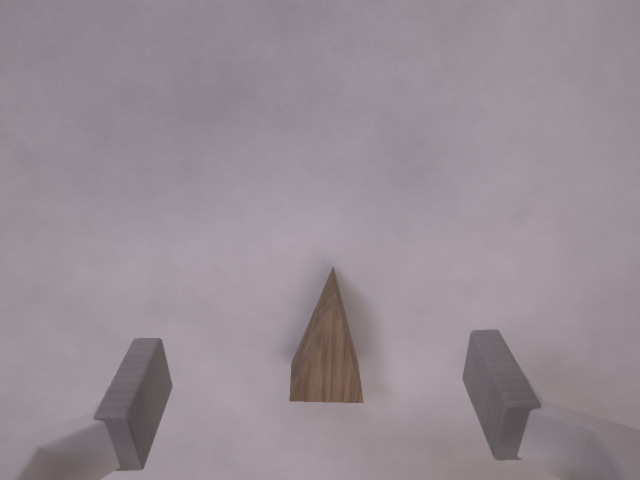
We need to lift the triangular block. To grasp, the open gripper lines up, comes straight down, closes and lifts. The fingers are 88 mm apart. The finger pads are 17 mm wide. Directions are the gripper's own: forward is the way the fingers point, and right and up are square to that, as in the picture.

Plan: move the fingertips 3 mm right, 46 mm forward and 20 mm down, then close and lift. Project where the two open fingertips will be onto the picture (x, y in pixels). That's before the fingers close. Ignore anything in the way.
(215, 320) and (432, 314)

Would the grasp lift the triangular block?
Yes
